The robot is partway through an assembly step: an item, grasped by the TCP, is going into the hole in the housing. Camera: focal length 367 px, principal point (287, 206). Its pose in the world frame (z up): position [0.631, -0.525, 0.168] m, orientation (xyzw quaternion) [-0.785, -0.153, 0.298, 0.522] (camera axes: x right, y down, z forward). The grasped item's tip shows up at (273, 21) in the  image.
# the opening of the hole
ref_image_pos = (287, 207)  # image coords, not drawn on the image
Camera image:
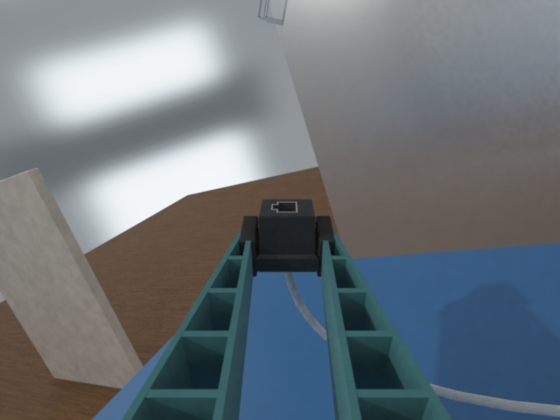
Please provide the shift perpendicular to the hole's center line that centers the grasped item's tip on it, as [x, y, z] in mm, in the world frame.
[5.5, 0.1, -1.6]

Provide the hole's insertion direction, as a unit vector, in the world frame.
[-0.27, -0.16, -0.95]

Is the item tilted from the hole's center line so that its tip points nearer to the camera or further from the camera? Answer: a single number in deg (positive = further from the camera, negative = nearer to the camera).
0

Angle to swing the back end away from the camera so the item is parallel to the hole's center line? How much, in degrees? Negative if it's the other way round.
0

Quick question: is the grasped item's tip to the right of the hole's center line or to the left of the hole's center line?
Left

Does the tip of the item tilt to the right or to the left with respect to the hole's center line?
Left

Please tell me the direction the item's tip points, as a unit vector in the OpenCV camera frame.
[-0.19, 0.93, 0.31]

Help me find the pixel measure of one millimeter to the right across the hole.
2.4

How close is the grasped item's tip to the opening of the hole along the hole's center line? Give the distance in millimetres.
70 mm

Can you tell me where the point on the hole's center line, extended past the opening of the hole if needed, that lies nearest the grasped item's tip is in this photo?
(287, 20)

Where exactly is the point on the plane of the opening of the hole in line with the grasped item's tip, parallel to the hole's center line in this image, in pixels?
(275, 204)

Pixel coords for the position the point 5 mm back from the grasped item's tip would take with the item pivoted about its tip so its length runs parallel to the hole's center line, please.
(273, 5)

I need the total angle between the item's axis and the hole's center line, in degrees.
11 degrees
